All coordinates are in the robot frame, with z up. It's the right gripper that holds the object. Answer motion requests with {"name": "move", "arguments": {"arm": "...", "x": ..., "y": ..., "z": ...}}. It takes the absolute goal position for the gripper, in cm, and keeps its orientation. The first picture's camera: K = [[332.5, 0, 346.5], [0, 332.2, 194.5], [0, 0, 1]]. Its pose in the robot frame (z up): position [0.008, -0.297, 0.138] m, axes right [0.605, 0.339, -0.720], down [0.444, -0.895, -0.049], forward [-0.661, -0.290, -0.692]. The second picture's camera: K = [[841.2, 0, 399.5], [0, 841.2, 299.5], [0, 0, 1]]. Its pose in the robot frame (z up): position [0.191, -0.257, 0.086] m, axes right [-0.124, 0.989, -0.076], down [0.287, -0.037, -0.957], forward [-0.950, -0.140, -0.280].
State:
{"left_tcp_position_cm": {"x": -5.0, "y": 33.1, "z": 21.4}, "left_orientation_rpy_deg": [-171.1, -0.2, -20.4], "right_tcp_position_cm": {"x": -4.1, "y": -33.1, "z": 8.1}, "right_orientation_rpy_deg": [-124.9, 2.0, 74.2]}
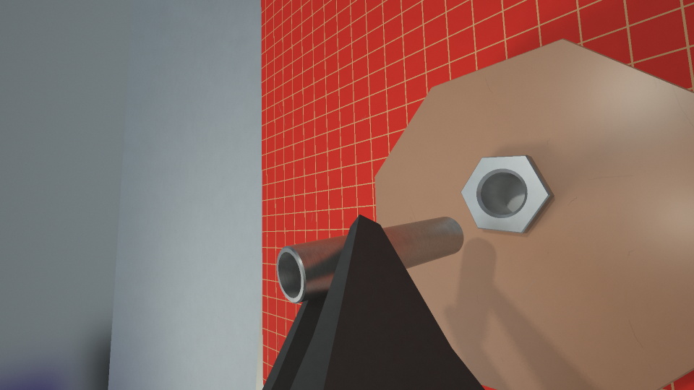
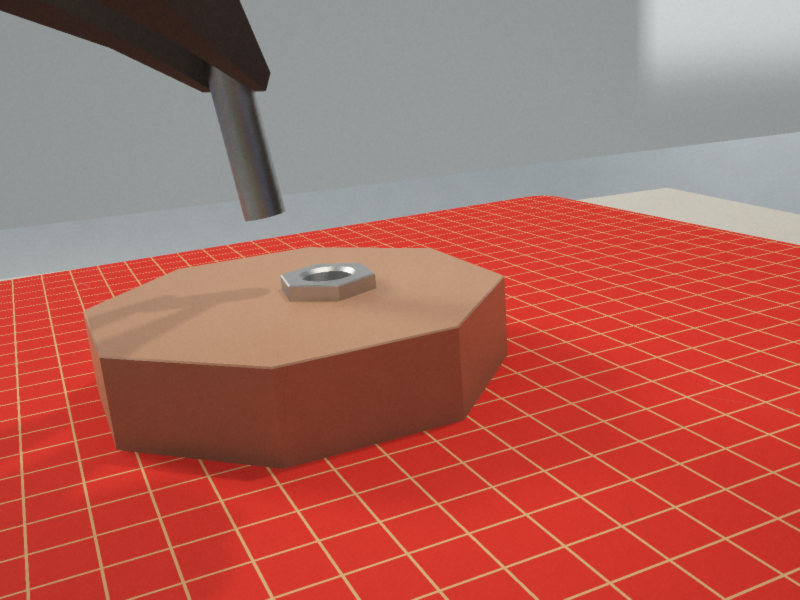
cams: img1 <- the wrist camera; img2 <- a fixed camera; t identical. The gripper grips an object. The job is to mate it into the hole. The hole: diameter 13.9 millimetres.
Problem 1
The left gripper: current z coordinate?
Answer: 21.4
